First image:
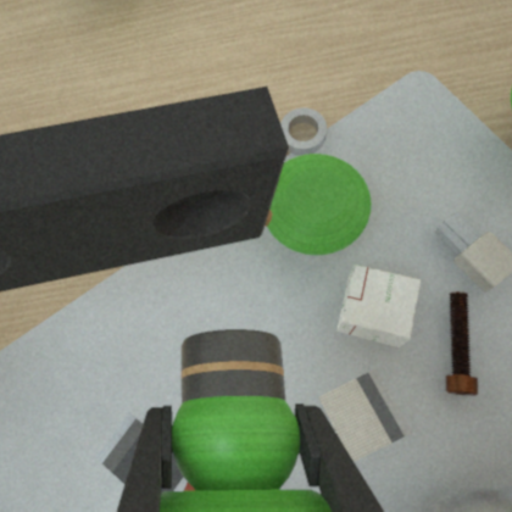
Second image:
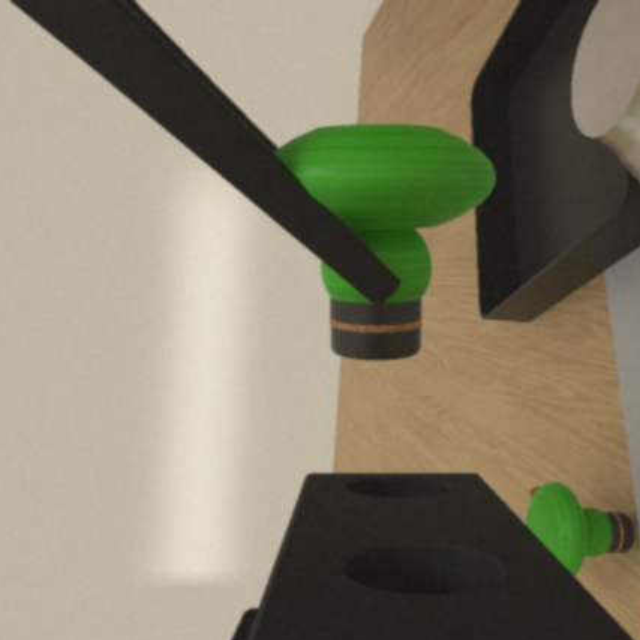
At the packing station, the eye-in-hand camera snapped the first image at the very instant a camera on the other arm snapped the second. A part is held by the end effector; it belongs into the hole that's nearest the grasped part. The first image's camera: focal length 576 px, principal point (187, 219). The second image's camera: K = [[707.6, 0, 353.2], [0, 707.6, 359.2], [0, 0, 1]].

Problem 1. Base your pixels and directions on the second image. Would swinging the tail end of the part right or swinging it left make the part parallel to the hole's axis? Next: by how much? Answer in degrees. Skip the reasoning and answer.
left, 1°
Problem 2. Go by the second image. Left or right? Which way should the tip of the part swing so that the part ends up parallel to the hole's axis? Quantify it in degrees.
right, 1°
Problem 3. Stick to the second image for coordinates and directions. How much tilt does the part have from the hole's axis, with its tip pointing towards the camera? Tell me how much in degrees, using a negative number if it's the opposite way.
-12
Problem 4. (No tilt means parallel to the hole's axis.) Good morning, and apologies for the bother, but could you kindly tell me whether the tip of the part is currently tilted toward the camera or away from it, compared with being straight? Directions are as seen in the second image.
Away
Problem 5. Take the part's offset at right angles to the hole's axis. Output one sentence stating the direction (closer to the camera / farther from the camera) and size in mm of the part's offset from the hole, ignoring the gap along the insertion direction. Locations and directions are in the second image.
The part is 2 mm closer to the camera.
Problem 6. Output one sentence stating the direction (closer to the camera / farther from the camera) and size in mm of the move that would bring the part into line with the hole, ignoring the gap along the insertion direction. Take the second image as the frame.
Move it 2 mm farther from the camera.
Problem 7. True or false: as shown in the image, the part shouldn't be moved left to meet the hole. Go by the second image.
True
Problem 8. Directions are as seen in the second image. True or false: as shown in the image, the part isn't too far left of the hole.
False
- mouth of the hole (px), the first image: (201, 216)
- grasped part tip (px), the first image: (230, 341)
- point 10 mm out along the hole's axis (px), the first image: (212, 258)
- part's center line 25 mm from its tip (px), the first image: (237, 485)
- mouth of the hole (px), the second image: (397, 486)
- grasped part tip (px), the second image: (375, 350)
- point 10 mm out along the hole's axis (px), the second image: (397, 439)
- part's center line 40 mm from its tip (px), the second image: (377, 151)
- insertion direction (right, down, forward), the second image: [0.00, 1.00, 0.03]
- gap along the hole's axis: 29 mm
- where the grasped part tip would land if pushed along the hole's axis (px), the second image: (375, 487)
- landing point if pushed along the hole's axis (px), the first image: (196, 208)
